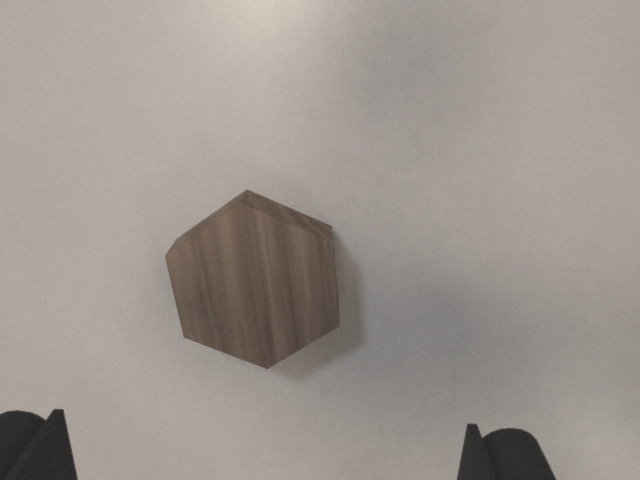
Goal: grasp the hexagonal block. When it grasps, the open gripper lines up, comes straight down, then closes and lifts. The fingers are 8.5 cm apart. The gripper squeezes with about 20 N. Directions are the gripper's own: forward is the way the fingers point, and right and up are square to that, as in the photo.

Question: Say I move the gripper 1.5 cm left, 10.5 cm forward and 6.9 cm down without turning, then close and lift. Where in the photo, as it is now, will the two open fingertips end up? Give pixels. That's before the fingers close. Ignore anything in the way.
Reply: (167, 385) and (352, 391)

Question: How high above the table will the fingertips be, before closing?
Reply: 0.9 cm

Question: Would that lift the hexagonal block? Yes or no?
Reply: No

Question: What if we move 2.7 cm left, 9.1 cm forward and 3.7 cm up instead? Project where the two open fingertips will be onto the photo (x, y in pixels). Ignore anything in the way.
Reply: (95, 167) and (336, 176)

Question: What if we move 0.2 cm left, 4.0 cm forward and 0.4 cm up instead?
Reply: (128, 328) and (423, 338)
